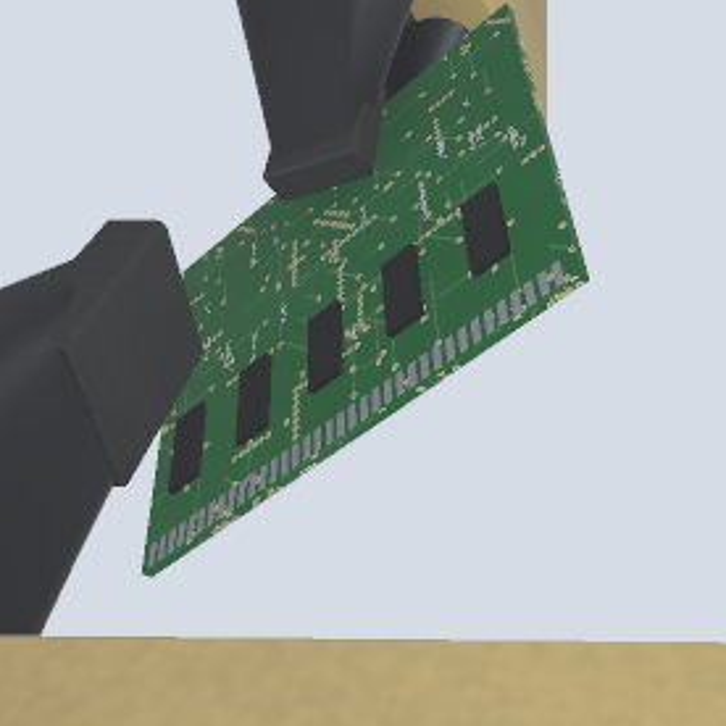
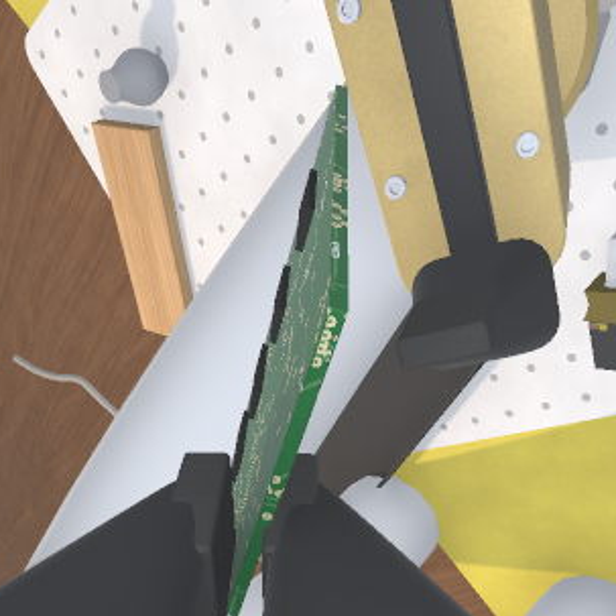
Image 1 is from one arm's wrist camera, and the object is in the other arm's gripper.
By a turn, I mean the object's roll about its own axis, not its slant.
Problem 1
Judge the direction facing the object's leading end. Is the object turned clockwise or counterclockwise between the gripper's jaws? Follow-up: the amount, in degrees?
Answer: 16° counterclockwise

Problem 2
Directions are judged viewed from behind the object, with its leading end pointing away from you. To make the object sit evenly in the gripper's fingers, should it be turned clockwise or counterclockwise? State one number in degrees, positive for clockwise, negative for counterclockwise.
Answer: -16
